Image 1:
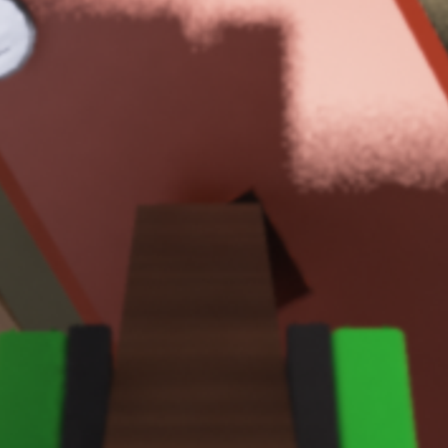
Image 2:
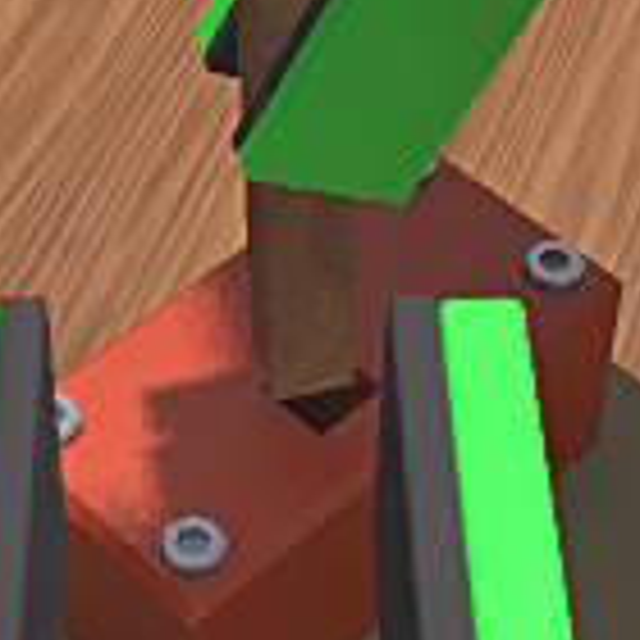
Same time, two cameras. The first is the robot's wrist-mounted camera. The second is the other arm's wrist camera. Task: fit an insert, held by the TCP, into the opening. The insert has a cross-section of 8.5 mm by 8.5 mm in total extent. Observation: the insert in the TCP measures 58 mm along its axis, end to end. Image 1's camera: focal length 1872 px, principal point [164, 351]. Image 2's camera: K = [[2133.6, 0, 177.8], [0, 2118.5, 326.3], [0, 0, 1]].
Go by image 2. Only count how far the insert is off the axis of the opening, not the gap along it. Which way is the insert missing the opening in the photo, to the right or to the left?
It's missing it to the left.
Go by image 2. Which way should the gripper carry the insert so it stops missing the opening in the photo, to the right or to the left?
It should carry it to the right.
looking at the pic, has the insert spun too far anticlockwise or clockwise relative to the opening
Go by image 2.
clockwise
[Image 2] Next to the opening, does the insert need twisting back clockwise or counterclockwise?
counterclockwise
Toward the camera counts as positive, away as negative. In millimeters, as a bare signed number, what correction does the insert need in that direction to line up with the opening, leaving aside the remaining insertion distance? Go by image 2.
-3
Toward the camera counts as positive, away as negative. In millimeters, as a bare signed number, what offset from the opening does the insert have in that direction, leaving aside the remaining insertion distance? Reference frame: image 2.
3
